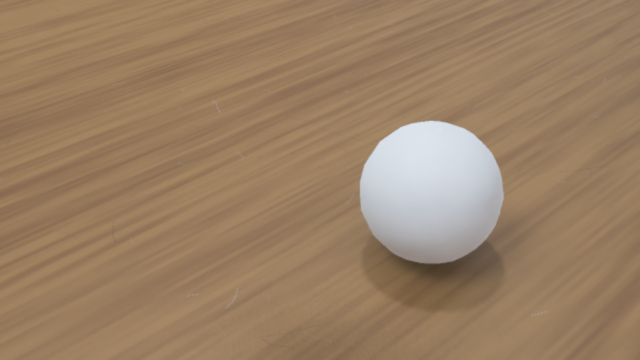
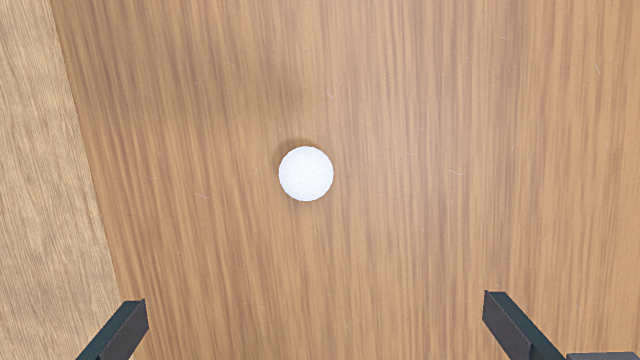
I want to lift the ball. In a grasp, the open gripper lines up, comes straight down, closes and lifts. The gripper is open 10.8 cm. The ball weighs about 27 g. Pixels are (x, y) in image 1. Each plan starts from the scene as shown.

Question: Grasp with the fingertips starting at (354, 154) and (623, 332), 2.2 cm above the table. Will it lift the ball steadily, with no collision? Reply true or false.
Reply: true

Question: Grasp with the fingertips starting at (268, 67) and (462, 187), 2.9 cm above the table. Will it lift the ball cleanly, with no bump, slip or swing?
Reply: No

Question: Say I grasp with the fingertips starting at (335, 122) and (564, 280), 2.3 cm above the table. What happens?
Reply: It's held firmly, and lifts cleanly.

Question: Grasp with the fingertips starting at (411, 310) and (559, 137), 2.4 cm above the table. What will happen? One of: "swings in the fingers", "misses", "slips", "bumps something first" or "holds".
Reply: slips

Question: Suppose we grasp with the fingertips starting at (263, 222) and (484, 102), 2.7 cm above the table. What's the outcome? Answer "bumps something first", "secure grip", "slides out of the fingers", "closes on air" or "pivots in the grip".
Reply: slides out of the fingers

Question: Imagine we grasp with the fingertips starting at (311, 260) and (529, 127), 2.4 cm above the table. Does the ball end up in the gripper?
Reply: Yes

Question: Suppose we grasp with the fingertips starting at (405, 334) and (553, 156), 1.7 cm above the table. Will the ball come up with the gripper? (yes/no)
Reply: no
